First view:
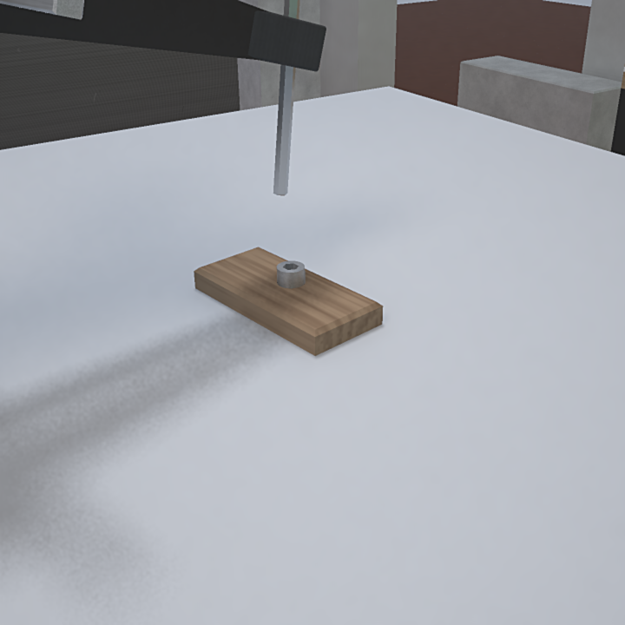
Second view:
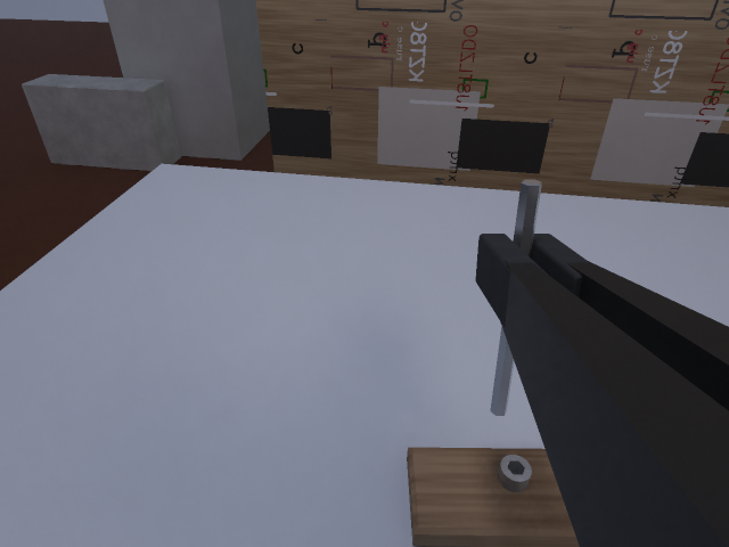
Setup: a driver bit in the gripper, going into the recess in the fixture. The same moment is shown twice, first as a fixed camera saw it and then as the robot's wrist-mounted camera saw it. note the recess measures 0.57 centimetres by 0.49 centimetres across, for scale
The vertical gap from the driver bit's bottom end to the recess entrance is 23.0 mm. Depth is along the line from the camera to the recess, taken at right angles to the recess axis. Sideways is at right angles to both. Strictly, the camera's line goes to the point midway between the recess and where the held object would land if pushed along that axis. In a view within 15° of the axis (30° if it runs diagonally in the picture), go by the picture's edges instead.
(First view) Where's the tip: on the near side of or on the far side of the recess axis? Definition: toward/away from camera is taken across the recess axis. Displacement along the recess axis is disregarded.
Far side
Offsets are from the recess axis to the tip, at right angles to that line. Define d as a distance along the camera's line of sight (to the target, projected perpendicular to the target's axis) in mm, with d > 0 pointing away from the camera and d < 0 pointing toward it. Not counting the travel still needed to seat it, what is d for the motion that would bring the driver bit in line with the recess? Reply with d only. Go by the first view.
-9
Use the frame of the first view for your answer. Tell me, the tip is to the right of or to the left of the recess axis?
Left
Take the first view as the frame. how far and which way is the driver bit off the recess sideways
3 mm left
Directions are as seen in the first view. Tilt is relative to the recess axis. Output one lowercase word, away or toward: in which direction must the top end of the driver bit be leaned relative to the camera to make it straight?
toward
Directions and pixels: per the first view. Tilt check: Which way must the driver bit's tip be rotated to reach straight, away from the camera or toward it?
The tip must be rotated 6° away from the camera.
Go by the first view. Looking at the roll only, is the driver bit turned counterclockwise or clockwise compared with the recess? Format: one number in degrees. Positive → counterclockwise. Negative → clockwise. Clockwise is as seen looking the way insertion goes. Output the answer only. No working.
1
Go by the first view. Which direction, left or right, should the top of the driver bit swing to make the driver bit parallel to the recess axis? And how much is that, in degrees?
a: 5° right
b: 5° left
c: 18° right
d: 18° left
b
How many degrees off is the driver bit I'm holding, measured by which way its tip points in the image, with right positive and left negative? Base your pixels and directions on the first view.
-5°
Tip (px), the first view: [280, 194]
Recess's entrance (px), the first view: [290, 266]
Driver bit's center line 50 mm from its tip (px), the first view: [289, 39]
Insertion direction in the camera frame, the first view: [0.01, 0.89, 0.46]
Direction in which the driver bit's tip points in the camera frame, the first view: [-0.07, 0.93, 0.37]
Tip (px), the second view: [498, 411]
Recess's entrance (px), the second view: [516, 467]
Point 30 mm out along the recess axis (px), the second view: [535, 405]
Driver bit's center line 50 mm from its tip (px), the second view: [520, 261]
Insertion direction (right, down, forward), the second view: [0.00, 0.82, 0.57]
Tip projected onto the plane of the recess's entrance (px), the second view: [487, 457]
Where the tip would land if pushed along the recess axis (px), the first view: [282, 256]
